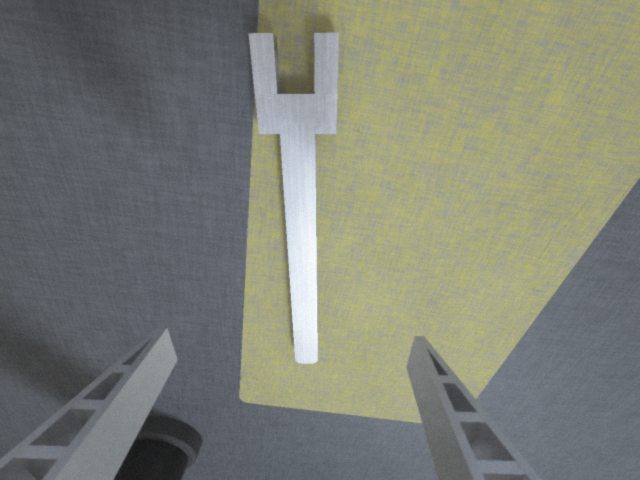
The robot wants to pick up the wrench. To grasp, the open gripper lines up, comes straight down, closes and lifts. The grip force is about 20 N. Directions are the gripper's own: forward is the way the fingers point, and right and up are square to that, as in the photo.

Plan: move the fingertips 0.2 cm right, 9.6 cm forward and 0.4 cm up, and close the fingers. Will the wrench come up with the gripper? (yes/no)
yes
